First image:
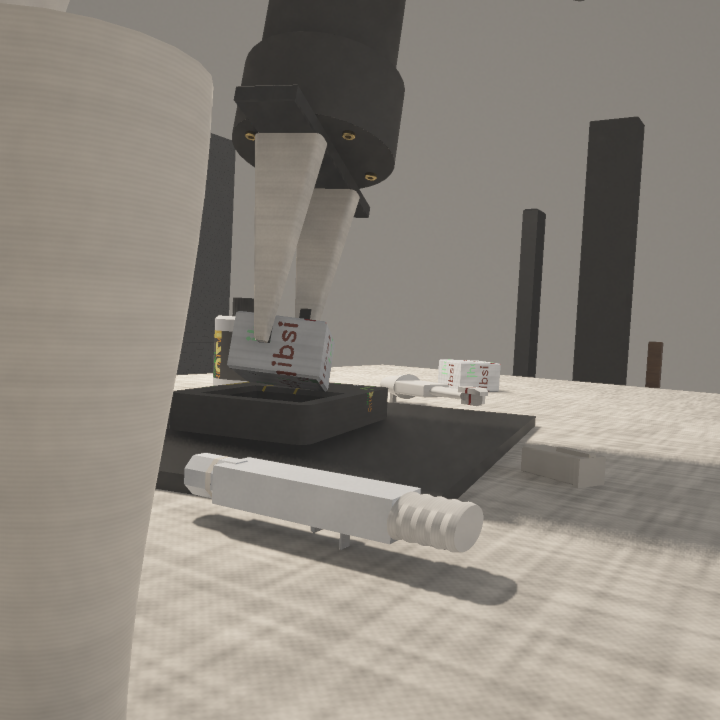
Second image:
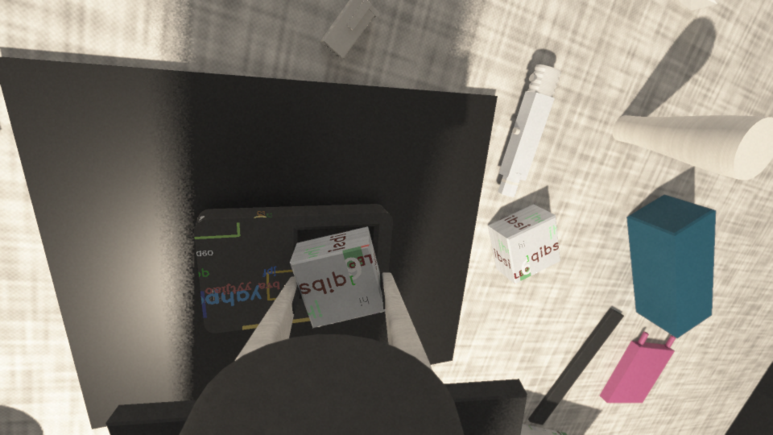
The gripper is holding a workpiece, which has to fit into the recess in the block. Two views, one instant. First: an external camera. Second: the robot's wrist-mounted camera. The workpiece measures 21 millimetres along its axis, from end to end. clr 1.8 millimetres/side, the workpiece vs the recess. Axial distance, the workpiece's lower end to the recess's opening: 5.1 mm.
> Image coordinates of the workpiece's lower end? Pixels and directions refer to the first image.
(279, 380)
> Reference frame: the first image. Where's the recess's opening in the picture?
(276, 393)
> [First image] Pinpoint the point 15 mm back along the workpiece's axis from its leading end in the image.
(286, 342)
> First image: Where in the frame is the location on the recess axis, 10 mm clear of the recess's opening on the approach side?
(277, 366)
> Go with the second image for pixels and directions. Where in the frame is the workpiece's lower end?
(341, 265)
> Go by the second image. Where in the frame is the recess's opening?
(336, 264)
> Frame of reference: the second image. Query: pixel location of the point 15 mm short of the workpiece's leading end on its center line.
(340, 281)
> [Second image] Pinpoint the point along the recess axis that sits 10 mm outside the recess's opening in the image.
(341, 274)
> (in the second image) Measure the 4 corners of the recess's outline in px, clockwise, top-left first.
(297, 231), (375, 227), (370, 293), (298, 301)
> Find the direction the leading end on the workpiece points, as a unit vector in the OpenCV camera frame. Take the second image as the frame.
[-0.08, -0.35, 0.93]
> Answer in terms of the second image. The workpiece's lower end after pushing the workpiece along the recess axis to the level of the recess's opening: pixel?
(339, 260)
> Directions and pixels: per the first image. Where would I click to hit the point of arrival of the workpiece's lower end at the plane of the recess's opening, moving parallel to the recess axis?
(279, 393)
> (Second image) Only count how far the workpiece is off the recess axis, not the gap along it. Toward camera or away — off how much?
1.4 mm toward the camera.
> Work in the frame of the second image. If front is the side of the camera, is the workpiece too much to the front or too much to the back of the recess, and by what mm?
Too much to the front, 1.4 mm.
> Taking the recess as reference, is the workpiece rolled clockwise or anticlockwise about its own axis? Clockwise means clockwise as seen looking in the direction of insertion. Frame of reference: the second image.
Anticlockwise
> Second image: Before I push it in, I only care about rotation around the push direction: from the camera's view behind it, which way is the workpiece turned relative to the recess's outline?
Counterclockwise
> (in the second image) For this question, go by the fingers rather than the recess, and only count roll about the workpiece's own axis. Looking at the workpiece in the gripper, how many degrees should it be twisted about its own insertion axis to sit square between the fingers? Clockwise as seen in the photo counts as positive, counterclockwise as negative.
12°
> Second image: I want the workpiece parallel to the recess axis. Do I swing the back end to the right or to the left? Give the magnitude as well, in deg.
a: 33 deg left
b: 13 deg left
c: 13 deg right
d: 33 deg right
c
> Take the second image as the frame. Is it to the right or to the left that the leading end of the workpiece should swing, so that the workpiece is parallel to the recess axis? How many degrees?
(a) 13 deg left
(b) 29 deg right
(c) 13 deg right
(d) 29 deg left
a
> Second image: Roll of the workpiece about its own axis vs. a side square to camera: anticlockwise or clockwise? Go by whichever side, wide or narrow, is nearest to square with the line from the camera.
Anticlockwise
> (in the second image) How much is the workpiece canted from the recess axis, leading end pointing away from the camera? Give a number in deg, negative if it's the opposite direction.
6
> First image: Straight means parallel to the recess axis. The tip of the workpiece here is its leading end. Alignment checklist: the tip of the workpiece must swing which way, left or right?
right
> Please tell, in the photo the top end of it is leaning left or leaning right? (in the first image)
right
